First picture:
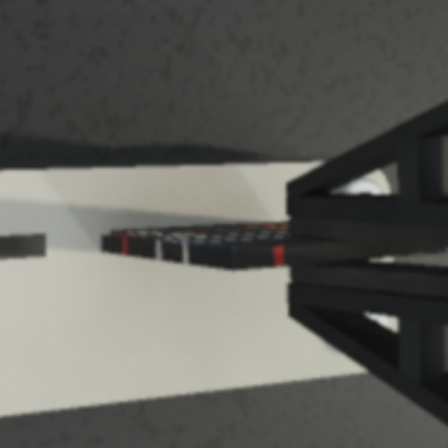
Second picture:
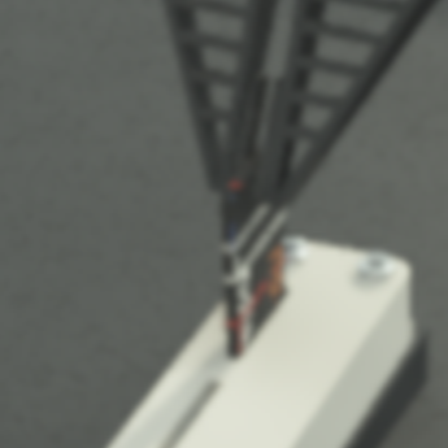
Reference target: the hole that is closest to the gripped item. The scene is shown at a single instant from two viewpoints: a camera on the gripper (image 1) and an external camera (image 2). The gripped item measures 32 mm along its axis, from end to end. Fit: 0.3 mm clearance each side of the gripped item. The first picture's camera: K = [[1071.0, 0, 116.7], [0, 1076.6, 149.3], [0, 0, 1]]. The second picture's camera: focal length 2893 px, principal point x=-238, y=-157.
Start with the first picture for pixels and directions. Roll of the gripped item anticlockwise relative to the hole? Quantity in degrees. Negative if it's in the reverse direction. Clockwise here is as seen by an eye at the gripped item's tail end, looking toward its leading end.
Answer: +1
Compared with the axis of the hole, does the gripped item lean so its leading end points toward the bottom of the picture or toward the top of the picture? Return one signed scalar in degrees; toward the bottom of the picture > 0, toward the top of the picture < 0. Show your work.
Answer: Leading end at x=192, y=237
30 mm back along its center line: x=333, y=249
If it were straight, that would be at x=335, y=244
The difference has a component of 5.4 px toward the bottom of the picture
At about 10.54 px/mm, that's 5.4 / 10.54 = 0.5 mm
Its tail end leans asin(0.5 / 30) = 1° that way, so its leading end points toward the top of the picture
Answer: -1
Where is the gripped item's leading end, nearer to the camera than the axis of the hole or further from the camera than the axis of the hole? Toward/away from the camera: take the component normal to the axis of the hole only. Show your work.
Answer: The first picture: leading end at x=192, y=237, hole at x=203, y=236
The second picture: leading end at x=256, y=325, hole at x=260, y=321
Let g be the gap along the axis, d the offset away from the first picture's camera, and s the offset downward in the first picture
s ≈ 0.1 mm
In the first picture it looks -1.4 mm out along the axis: 0.47 g + 0.88 d = -1.4
In the second picture it looks -0.6 mm out along the axis: 0.85 g + 0.46 d - 0.25 s = -0.6
Solving: g = 0.3 mm, d = -1.7 mm
Answer: Nearer
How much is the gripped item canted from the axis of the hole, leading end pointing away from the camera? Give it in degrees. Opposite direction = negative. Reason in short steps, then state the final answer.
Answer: Leading end at x=192, y=237
30 mm back along its center line: x=333, y=249
If it were straight, that would be at x=335, y=244
The difference has a component of 1.7 px nearer to the camera
At about 8.77 px/mm, that's 1.7 / 8.77 = 0.2 mm
Its tail end leans asin(0.2 / 30) = 0° that way
Answer: 0
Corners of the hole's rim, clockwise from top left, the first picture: x=110, y=229, x=288, y=220, x=289, y=242, x=110, y=253
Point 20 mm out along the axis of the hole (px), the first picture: x=292, y=240
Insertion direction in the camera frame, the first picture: [-0.39, 0.05, 0.92]
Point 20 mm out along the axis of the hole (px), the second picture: x=255, y=221
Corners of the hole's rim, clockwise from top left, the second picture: x=278, y=285, x=292, y=288, x=241, y=358, x=226, y=355
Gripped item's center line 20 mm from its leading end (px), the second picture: x=253, y=225
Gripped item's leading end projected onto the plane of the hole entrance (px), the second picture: x=256, y=326
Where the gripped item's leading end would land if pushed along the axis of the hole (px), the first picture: x=191, y=237
